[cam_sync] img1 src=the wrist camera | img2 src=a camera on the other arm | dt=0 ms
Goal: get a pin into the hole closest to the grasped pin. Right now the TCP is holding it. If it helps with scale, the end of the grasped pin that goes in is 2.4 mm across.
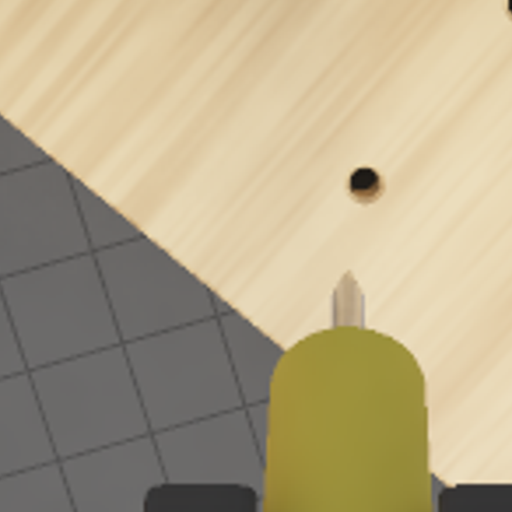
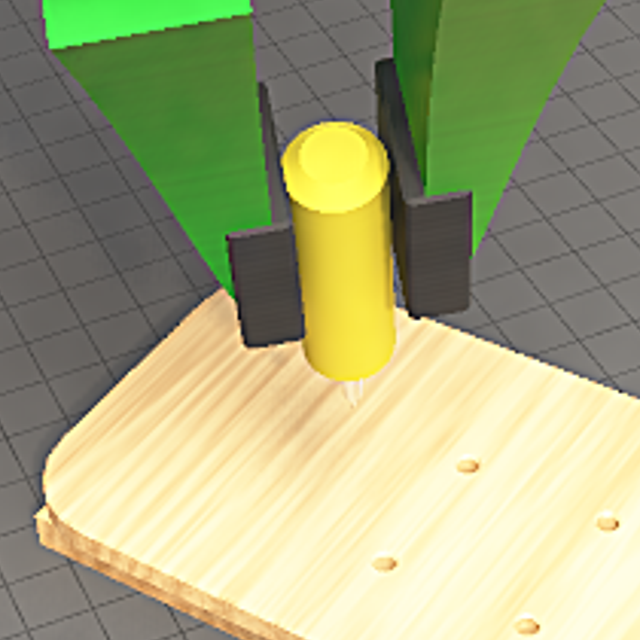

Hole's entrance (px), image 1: [365, 183]
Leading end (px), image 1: [348, 271]
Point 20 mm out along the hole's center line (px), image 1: [382, 229]
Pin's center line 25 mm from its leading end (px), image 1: [348, 473]
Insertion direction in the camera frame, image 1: [-0.06, -0.24, 0.97]
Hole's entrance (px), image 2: [385, 561]
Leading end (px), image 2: [353, 405]
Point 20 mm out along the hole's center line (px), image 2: [381, 450]
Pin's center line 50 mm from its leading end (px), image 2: [334, 169]
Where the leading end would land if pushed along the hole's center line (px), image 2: [360, 571]
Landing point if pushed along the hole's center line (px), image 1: [327, 197]

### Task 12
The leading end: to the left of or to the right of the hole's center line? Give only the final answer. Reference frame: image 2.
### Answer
Left

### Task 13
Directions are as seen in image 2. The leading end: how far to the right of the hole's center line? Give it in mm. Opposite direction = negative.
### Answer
-3.2

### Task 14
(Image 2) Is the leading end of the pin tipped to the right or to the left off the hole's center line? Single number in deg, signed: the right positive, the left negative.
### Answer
1

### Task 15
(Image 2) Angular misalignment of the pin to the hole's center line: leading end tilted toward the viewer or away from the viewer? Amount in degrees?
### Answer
Away, 19°

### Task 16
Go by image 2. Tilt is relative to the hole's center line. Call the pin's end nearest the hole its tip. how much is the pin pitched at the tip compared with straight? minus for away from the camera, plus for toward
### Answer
-19°

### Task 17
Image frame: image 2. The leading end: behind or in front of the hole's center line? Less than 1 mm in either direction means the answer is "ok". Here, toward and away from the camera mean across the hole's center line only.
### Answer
In front
